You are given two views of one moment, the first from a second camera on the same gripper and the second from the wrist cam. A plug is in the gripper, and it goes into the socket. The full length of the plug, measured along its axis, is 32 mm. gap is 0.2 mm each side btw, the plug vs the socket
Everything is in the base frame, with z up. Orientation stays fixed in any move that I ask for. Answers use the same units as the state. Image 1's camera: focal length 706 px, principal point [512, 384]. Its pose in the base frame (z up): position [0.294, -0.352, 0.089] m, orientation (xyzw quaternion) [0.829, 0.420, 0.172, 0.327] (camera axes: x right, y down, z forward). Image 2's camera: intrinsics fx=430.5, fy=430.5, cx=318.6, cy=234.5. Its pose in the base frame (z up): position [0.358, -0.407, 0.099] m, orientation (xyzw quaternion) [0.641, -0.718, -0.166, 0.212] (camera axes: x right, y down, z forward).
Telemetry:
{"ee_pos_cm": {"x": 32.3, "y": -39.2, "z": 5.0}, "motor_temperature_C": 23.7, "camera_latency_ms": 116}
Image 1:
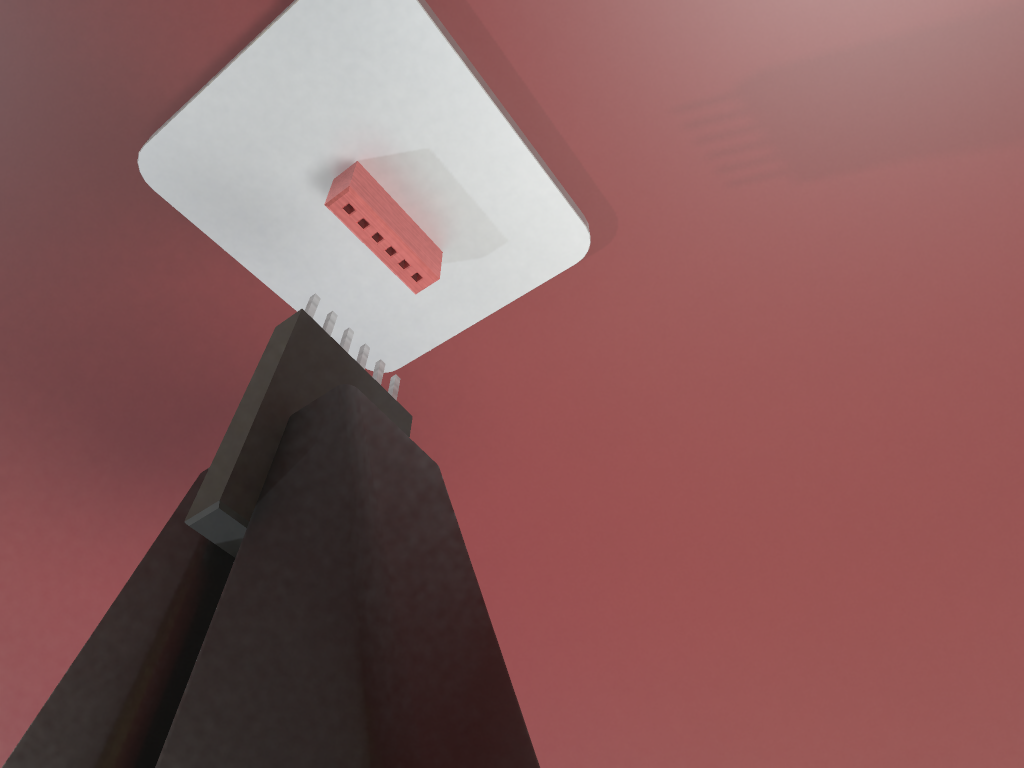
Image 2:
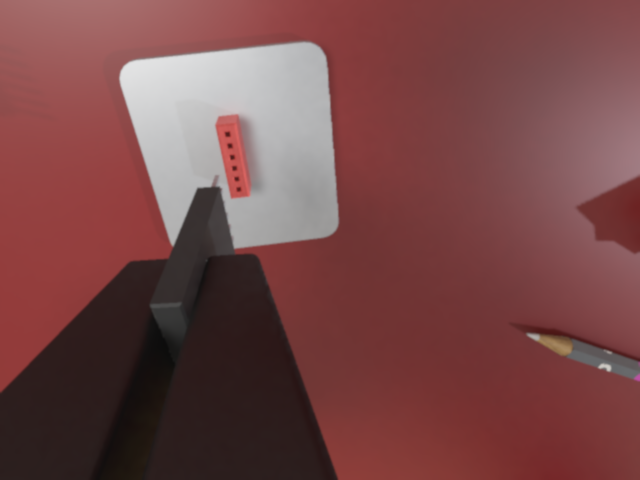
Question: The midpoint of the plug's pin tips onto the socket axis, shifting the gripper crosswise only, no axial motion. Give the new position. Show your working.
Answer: Now at {"x": 32.3, "y": -39.2, "z": 5.0}
Move by {"x": 0.1, "y": 0.0, "z": 0.0}
x: 32.3 + 0.1 = 32.4
y: -39.2 + 0.0 = -39.2
z: 5.0 + 0.0 = 5.0
So: {"x": 32.4, "y": -39.2, "z": 5.0}
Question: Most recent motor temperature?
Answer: 23.7 C
